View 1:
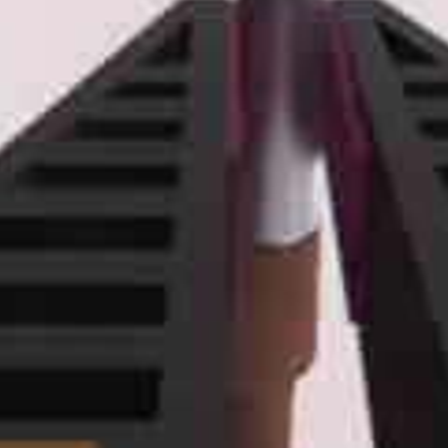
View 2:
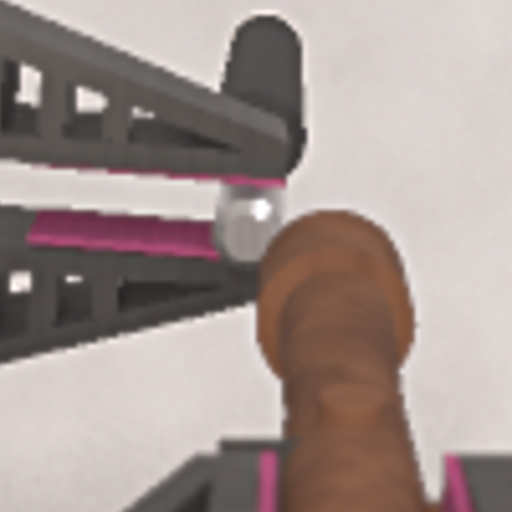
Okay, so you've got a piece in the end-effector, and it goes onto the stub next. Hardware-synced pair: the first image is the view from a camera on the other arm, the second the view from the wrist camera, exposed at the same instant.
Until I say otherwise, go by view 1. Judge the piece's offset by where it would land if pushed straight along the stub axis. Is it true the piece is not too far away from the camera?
No
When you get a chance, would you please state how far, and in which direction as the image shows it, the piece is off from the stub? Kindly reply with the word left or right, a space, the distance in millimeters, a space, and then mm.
left 2.6 mm
